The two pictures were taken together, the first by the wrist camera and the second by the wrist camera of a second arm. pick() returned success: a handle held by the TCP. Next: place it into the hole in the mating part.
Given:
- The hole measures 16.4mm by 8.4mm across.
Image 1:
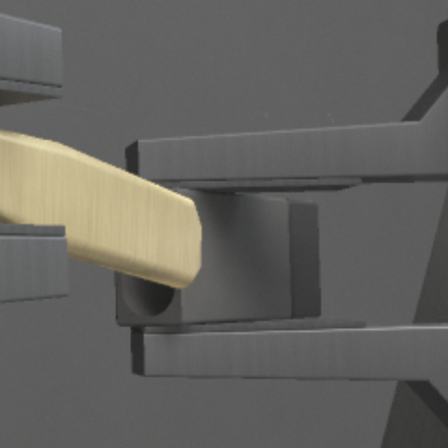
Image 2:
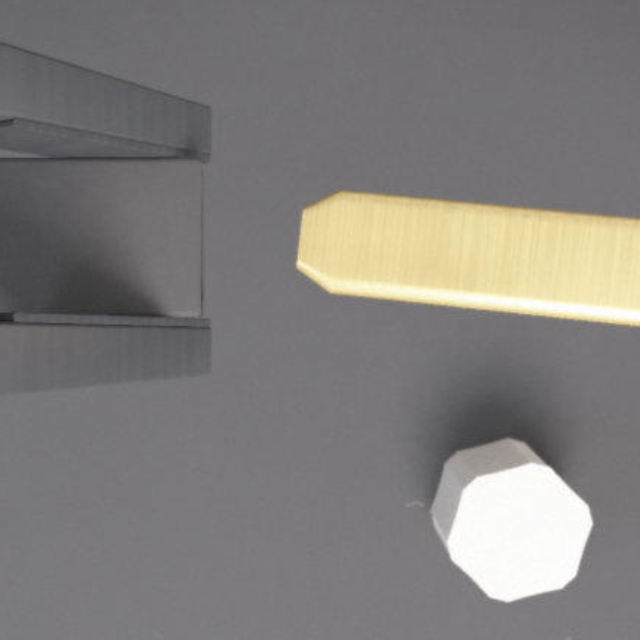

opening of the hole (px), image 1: (147,258)
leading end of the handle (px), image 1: (193,246)
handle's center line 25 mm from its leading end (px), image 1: (113,218)
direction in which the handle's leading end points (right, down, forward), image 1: [0.45, 0.12, 0.88]
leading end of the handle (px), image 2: (300,237)
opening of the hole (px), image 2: (201,240)
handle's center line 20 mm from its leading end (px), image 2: (481,255)
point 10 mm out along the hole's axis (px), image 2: (283,240)
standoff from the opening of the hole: 1.1 cm
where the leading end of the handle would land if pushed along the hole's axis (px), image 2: (198,237)
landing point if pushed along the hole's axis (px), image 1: (232,248)
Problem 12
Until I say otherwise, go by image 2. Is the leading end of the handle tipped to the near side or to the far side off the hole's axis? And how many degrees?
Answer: 6° to the far side
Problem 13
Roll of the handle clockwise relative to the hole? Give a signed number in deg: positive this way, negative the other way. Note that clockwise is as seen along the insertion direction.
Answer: 0
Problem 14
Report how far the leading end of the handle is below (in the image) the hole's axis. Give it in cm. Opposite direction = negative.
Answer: 0.0
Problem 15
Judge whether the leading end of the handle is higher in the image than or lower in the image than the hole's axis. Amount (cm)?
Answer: 0.0 cm
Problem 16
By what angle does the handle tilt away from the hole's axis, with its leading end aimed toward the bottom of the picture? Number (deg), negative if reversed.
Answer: -6
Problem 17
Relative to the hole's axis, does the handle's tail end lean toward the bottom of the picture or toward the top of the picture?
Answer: down
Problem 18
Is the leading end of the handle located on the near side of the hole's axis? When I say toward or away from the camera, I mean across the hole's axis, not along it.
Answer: yes
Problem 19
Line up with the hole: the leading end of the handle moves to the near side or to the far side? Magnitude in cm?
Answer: 1.3 cm to the far side
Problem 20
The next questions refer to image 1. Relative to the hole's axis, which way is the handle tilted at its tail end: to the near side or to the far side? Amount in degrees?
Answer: 5° to the near side
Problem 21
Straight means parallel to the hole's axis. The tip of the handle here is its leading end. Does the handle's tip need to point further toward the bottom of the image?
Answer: No
